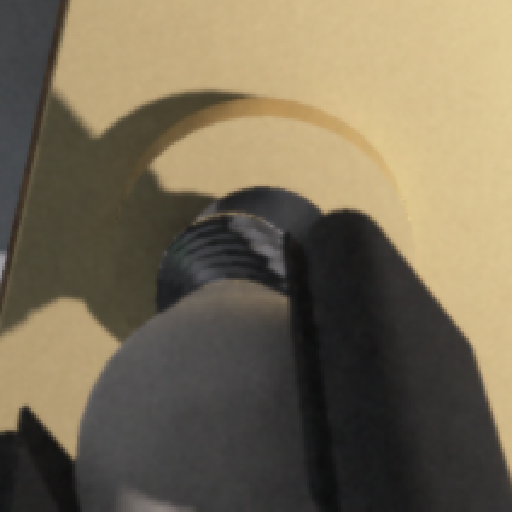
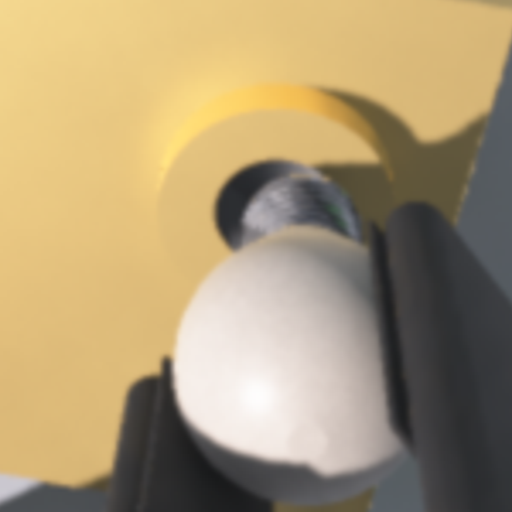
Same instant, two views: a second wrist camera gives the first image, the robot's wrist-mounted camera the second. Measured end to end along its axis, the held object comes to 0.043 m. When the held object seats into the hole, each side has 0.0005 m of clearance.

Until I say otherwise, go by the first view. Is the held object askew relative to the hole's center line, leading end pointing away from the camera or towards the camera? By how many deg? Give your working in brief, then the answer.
If it were straight, the held object would be seen about 21° from end-on
It's seen about 28° from end-on
Its rear end leans 28 - 21 = 7° away from the camera, so its leading end points towards the camera
Answer: 7° towards
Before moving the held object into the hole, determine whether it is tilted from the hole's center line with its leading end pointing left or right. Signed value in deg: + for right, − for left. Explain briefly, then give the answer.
Leading end at (230, 277)
30 mm back along its center line: (240, 464)
If it were straight, that would be at (234, 423)
The difference has a component of 4.1 px right
At about 13.02 px/mm, that's 4.1 / 13.02 = 0.3 mm
Its rear end leans asin(0.3 / 30) = 1° that way, so its leading end points left
Answer: -1
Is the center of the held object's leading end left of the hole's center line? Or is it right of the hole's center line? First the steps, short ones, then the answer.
Leading end at (230, 277), hole at (263, 262)
Gap along the axis ≈ 2.9 mm
Pushed straight in, it lands at (230, 265)
Its miss has a component of 33.0 px left
Scale that way ≈ 10.64 px/mm
Offset = 33.0 / 10.64 = 3.1 mm
Answer: Left
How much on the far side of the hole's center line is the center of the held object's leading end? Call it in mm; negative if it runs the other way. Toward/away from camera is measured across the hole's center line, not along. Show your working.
The first view: leading end at (230, 277), hole at (263, 262)
The second view: leading end at (302, 224), hole at (276, 213)
Let g be the gap along the axis, d the offset away from the first view's camera, and s the offset to the right in the first view
s ≈ -3.1 mm
In the first view it looks 1.1 mm out along the axis: 0.36 g + 0.93 d + 0.02 s = 1.1
In the second view it looks 1.4 mm out along the axis: 0.54 g - 0.84 d + 0.04 s = 1.4
Solving: g = 3.0 mm, d = 0.1 mm
Answer: 0.1
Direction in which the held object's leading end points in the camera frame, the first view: [0.02, -0.26, 0.96]
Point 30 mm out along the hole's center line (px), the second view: (278, 378)
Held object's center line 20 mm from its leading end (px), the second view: (304, 312)
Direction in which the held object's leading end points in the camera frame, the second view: [0.02, -0.26, 0.96]
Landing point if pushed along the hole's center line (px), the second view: (301, 211)
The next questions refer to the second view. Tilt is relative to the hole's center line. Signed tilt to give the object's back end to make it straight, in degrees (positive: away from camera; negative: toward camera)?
+6°
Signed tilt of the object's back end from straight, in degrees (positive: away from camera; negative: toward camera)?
-6°
